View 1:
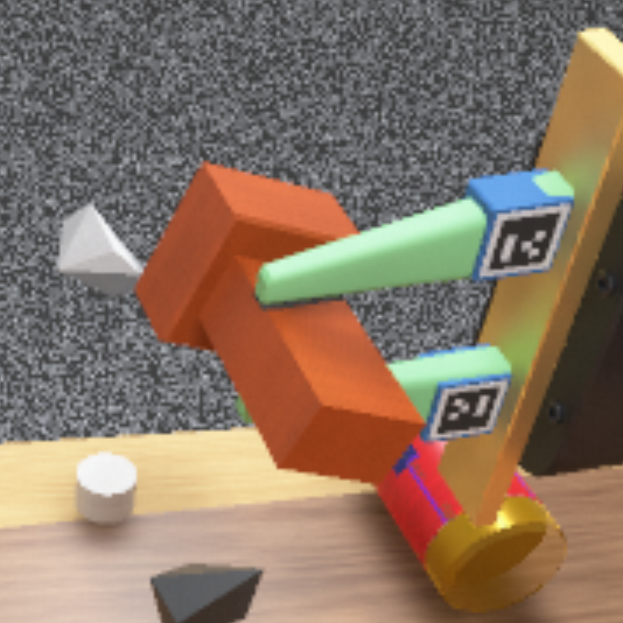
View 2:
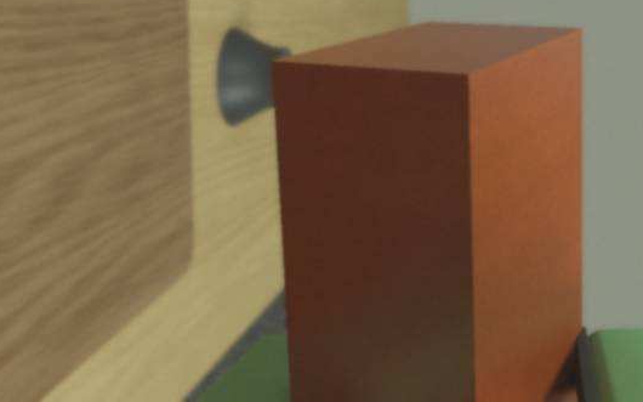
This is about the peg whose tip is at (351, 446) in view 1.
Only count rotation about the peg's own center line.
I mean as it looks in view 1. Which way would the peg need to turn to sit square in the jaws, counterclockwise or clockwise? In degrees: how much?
22° counterclockwise
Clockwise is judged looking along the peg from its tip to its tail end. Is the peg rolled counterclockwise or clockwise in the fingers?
clockwise
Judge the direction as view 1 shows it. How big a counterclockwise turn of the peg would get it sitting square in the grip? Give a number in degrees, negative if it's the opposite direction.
22
